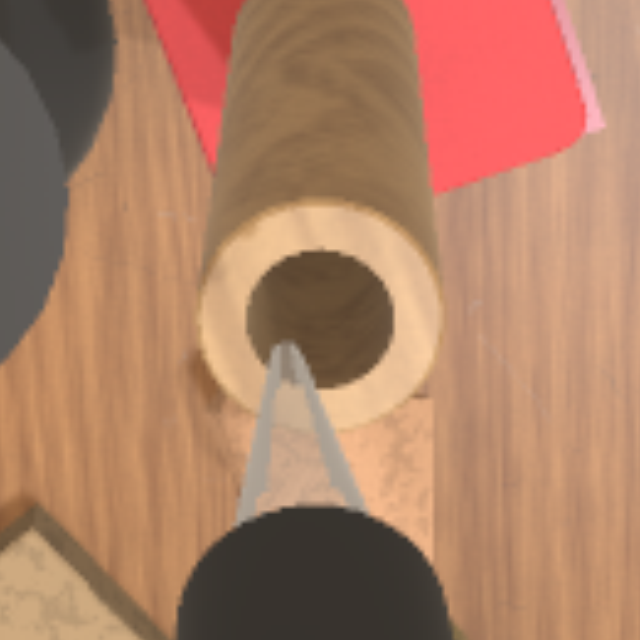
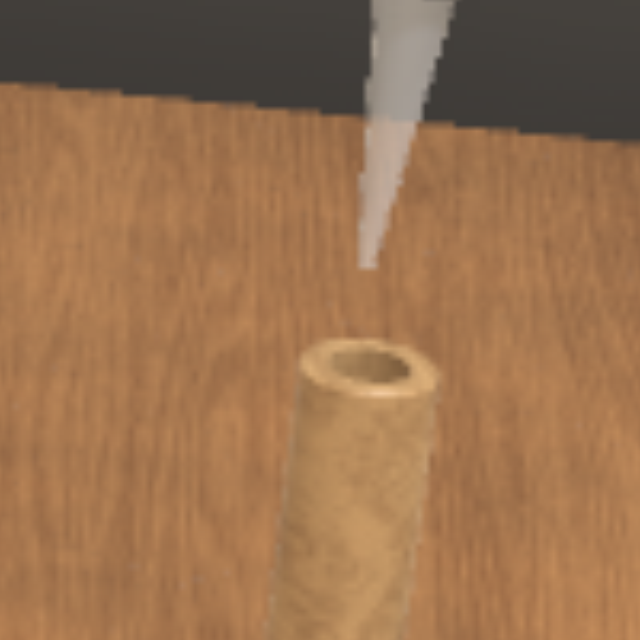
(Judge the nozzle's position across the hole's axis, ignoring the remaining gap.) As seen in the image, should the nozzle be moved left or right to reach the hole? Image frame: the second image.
Right
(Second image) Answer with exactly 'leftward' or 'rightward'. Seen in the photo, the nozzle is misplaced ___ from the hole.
leftward
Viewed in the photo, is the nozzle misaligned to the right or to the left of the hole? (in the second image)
Left
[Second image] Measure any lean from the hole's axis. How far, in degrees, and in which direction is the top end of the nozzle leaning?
3° to the right
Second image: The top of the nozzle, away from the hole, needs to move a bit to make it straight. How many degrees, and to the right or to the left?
3° to the left
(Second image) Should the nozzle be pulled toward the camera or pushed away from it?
pulled
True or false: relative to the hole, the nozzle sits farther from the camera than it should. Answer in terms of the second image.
True
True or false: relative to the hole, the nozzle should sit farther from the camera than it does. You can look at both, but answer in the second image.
False
